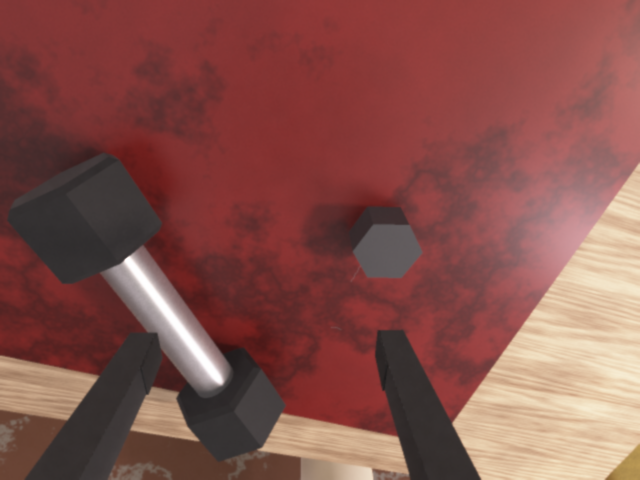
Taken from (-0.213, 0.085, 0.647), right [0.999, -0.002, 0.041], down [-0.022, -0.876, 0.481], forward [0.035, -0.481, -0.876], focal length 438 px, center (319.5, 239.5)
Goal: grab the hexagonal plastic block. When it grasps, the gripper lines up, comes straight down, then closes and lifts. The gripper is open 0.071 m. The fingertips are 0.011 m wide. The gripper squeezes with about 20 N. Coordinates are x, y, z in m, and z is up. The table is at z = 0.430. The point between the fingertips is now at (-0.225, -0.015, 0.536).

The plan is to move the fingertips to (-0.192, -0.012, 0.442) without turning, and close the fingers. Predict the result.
A finger catches its edge, and pushes it aside.

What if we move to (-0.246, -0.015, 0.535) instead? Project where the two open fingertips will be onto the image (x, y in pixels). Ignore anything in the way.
(96, 345) and (313, 342)
